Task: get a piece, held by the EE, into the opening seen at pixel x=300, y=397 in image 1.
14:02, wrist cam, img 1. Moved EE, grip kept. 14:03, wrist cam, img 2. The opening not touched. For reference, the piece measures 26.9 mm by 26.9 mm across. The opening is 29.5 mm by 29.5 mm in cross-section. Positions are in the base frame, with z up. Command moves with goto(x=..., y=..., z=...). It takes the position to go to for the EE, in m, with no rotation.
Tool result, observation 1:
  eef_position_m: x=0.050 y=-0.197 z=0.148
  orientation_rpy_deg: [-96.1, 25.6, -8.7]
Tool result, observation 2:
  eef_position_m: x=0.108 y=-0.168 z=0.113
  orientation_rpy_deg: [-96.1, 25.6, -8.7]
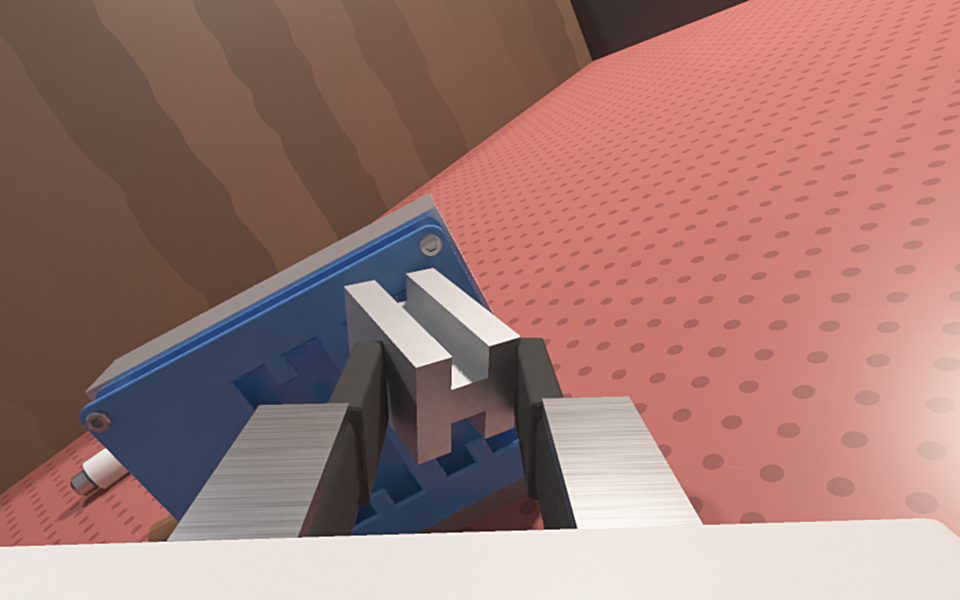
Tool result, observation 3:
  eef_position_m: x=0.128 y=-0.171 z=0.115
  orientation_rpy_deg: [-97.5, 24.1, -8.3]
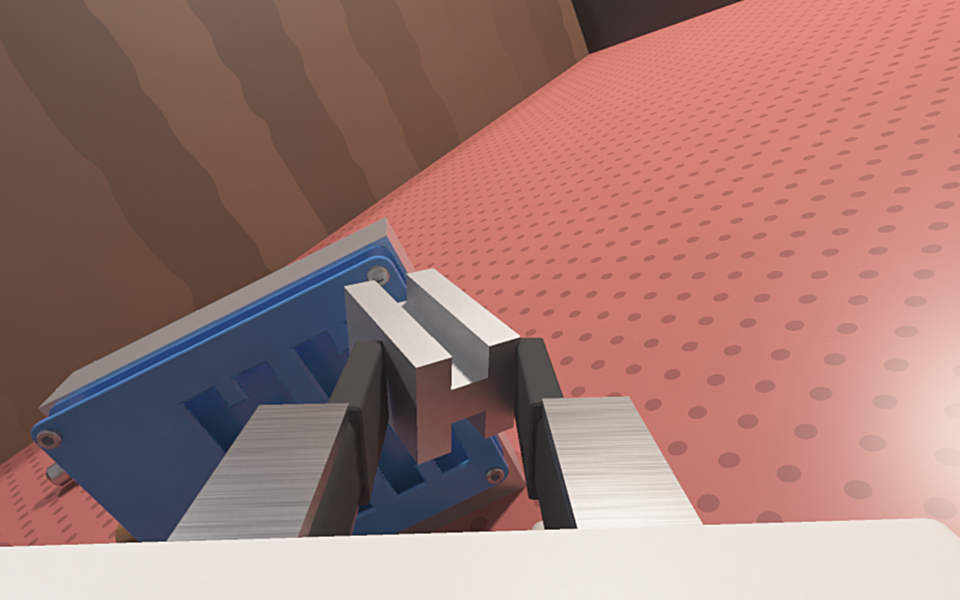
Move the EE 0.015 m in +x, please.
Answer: goto(x=0.143, y=-0.171, z=0.115)
